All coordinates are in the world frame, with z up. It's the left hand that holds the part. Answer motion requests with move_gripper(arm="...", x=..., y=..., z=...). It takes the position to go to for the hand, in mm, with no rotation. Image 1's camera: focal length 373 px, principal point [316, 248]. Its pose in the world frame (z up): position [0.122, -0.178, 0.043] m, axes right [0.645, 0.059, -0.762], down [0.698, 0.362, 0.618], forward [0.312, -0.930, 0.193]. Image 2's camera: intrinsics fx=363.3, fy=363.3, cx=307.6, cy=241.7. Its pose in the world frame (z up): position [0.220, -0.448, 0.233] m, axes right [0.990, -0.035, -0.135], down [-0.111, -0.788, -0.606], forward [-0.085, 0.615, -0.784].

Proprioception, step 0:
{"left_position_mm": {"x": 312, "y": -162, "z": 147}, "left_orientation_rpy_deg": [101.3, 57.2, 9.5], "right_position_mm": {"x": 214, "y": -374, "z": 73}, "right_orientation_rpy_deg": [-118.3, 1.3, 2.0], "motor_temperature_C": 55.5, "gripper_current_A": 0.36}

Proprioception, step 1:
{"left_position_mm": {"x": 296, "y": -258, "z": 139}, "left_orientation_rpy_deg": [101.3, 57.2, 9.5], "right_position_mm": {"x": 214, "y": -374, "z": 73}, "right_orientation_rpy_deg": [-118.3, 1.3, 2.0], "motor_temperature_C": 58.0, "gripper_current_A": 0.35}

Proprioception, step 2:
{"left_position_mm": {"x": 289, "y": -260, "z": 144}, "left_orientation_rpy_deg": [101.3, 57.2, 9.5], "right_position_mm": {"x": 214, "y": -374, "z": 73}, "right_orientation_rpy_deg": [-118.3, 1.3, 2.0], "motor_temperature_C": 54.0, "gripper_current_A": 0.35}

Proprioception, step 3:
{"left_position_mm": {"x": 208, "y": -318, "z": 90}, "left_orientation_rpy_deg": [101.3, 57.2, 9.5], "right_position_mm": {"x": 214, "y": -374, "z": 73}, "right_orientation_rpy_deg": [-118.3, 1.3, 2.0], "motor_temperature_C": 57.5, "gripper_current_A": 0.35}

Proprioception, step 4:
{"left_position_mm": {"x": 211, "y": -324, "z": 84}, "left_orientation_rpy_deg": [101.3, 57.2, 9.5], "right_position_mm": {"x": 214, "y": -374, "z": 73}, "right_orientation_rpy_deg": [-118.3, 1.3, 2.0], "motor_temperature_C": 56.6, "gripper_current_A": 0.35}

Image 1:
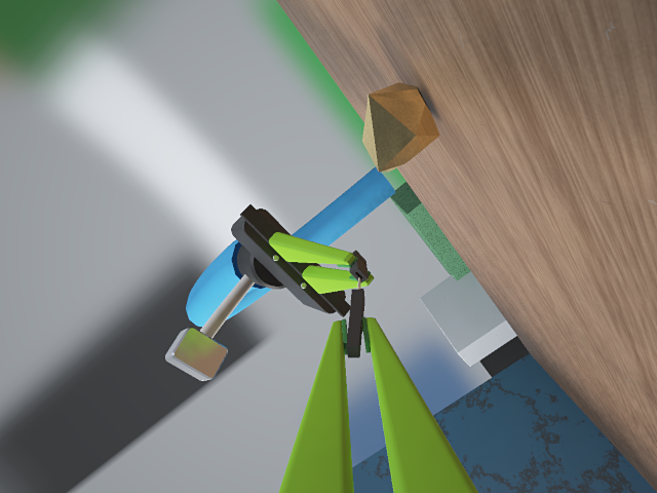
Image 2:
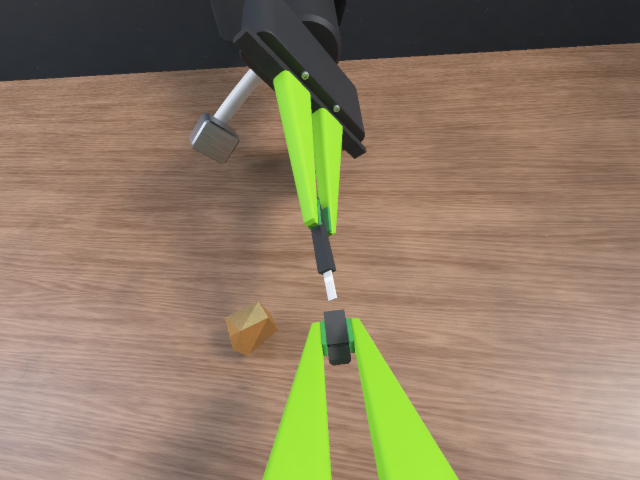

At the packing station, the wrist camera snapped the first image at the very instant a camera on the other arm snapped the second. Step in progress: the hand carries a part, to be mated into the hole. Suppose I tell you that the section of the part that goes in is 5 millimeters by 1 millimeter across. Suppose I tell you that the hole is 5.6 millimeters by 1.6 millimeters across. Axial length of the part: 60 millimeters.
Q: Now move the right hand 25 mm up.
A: move_gripper(arm="right", x=214, y=-374, z=98)
